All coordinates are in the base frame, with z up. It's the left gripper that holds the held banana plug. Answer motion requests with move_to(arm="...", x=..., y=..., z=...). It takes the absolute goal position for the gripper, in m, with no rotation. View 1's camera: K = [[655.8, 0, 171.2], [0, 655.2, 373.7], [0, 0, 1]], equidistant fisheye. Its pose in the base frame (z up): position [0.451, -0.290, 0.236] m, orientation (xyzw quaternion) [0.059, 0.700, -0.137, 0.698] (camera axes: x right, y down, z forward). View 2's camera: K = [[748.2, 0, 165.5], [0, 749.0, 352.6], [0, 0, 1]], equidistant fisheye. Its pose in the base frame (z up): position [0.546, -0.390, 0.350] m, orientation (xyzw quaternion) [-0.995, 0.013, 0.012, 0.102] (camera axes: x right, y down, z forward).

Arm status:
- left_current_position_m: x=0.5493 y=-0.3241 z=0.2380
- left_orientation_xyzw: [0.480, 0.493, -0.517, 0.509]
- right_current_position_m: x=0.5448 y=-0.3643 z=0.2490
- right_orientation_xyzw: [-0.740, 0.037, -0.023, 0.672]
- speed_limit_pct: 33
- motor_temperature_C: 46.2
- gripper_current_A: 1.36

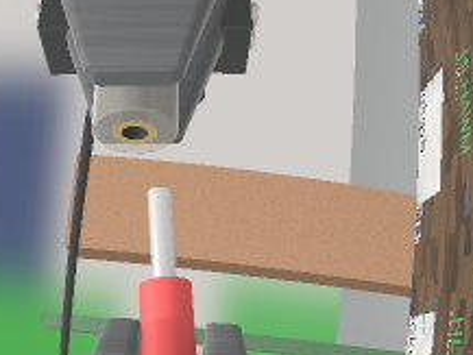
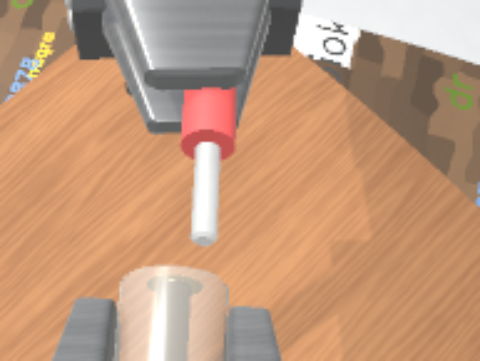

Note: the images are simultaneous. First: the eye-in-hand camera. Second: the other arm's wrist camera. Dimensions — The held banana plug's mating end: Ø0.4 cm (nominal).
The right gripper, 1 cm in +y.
move_to(arm="right", x=0.5448, y=-0.3543, z=0.2490)

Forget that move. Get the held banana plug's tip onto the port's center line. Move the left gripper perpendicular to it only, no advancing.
move_to(arm="left", x=0.5456, y=-0.3234, z=0.2424)

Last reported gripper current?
1.36 A
